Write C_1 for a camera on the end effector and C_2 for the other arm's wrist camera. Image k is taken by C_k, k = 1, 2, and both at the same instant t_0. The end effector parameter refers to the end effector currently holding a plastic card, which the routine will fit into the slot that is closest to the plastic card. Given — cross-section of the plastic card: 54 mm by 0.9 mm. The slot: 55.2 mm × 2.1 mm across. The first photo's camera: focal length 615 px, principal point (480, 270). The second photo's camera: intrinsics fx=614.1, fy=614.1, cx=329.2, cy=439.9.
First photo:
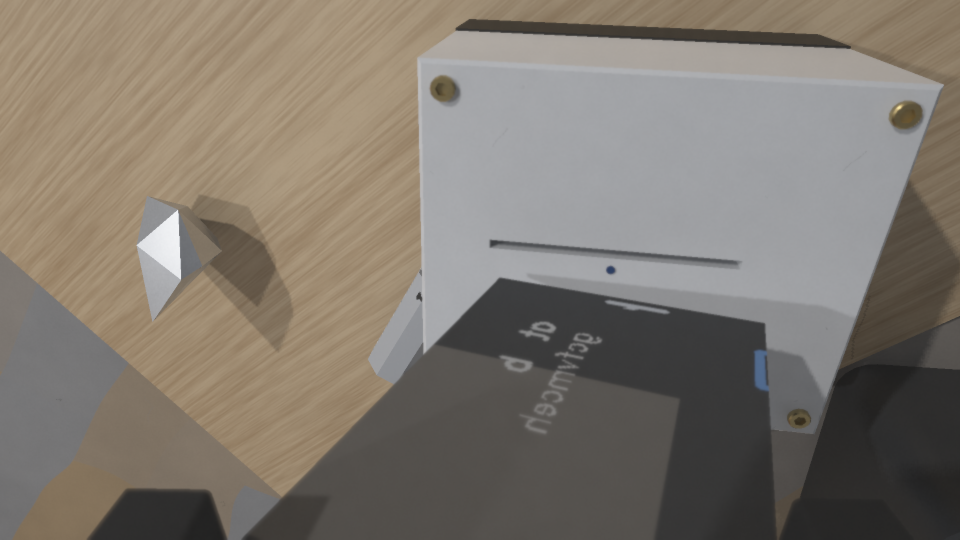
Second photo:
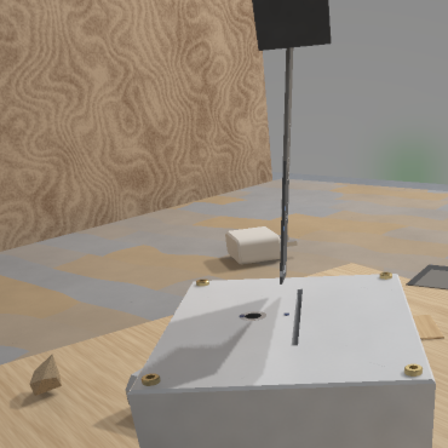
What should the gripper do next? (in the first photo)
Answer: Tilt the plastic card's rear end 13° to the right and 8° away from the viewer, pivoting on its tip. Shift the plastic card 1.0 mm to the left and 4.3 mm toward the viewer. Then guide it straight in.
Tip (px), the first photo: (622, 300)
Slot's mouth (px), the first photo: (612, 254)
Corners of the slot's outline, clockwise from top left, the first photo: (490, 239), (741, 260), (739, 269), (490, 248)
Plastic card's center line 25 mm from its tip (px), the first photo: (596, 356)
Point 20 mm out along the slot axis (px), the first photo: (617, 299)
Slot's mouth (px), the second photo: (297, 314)
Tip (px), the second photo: (283, 279)
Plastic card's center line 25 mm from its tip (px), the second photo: (285, 199)
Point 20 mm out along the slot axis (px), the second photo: (293, 256)
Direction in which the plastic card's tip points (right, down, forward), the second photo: [-0.05, 0.95, 0.30]
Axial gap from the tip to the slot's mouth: 13.1 mm
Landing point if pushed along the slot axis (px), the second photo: (286, 316)
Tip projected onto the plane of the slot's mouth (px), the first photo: (619, 270)
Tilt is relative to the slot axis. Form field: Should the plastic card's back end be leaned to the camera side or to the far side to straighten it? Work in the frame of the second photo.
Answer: The back end should be leaned 14° to the camera side.
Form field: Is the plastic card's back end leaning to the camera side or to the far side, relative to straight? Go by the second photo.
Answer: The back end leans 14° to the far side.
